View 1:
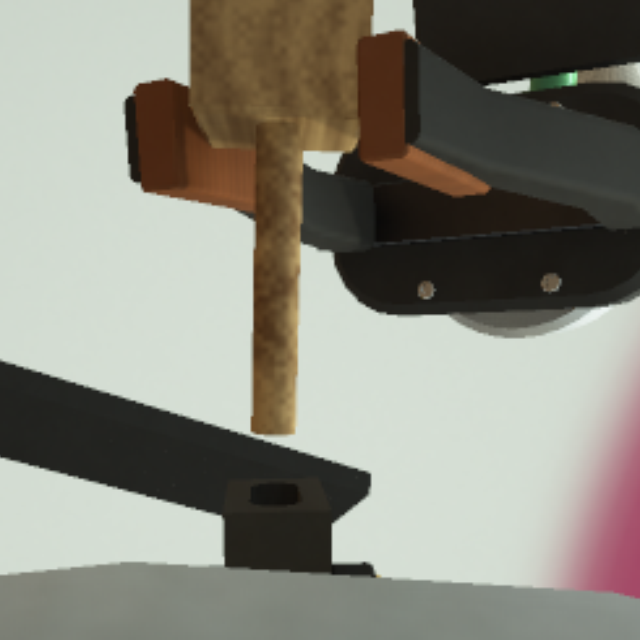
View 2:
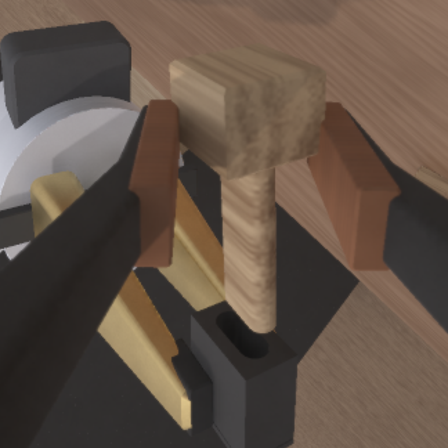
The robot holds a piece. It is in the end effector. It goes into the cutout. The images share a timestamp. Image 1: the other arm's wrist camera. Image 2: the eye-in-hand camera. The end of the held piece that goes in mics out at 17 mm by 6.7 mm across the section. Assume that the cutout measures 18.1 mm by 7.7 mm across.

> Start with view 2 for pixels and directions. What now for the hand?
Tilt the piece's tail end 2° to the right, pivoting on its tip. Roll it 2° anticlockwise, as seen from its tail end. Shift the piece 1.9 mm to the left and 2.8 mm further from the camera. Then push it straight in.

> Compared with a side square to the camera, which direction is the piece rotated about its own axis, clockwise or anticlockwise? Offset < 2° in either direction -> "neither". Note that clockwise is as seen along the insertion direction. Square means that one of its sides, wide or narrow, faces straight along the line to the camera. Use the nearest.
Anticlockwise

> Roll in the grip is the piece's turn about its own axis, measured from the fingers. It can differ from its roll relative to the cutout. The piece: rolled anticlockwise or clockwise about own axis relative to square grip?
Anticlockwise
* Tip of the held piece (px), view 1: (274, 428)
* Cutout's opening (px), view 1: (275, 493)
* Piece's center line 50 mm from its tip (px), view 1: (281, 87)
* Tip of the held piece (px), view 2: (249, 309)
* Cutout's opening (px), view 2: (241, 333)
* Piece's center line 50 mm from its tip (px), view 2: (245, 120)
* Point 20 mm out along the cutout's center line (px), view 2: (242, 266)
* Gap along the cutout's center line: 9.8 mm
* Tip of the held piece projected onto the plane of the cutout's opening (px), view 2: (249, 342)
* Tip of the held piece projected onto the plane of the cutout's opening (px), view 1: (275, 489)
